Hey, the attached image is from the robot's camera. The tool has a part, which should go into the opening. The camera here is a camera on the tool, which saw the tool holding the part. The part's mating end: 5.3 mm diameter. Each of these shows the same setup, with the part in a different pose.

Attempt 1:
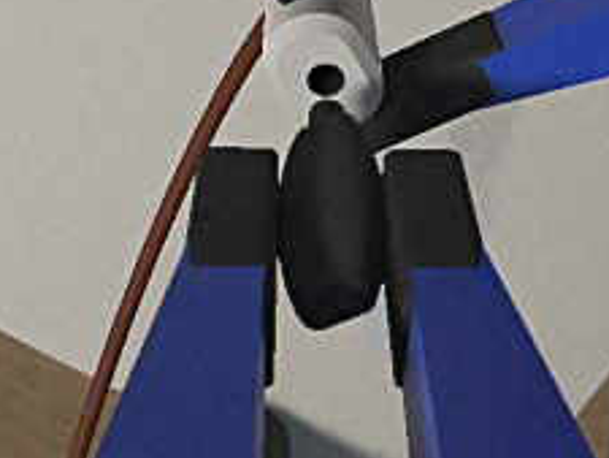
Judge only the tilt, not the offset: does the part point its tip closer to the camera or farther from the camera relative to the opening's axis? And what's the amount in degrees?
0°
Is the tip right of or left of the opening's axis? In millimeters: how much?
0.0 mm
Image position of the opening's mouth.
x=325, y=80
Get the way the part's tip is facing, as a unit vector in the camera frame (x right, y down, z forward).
[-0.03, -0.53, 0.85]

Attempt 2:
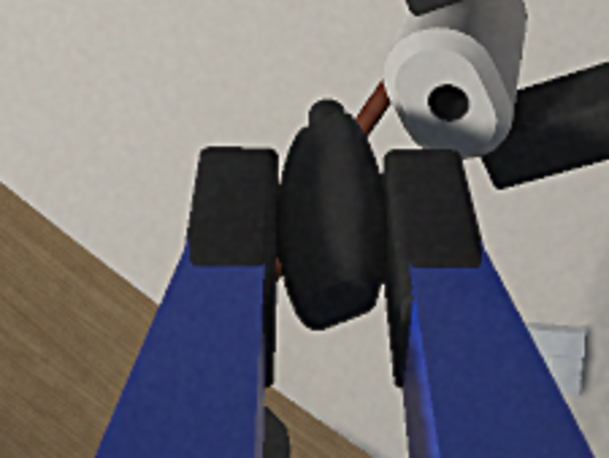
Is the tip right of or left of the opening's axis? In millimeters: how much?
15.3 mm left
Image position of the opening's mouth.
x=448, y=103
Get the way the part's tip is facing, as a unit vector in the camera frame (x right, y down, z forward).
[-0.03, -0.53, 0.85]

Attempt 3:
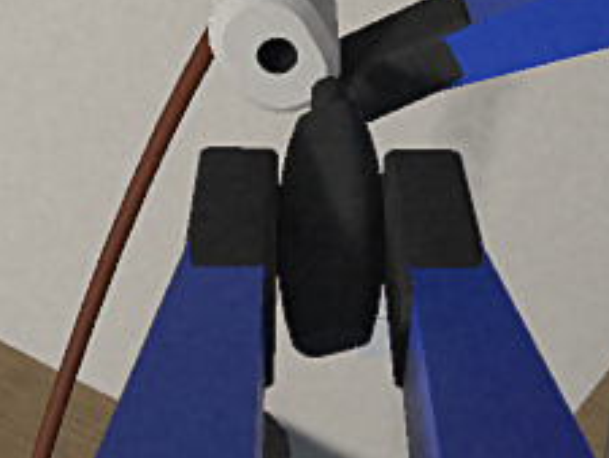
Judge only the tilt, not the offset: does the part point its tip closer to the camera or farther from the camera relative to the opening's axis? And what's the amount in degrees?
15° closer
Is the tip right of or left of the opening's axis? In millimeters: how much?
7.4 mm right
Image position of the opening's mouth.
x=277, y=56
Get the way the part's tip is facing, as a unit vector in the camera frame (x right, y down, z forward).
[-0.01, -0.73, 0.69]

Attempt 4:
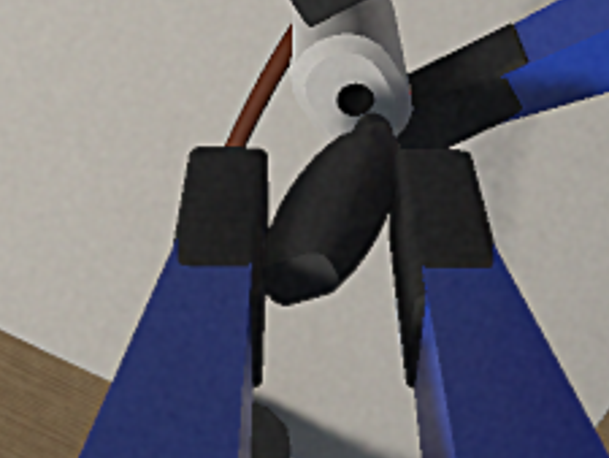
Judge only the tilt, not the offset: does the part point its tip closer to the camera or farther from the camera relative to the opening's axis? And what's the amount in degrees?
9° farther
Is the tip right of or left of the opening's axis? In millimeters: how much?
2.4 mm right
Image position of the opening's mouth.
x=355, y=100
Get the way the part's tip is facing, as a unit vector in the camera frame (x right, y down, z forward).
[0.23, -0.40, 0.88]
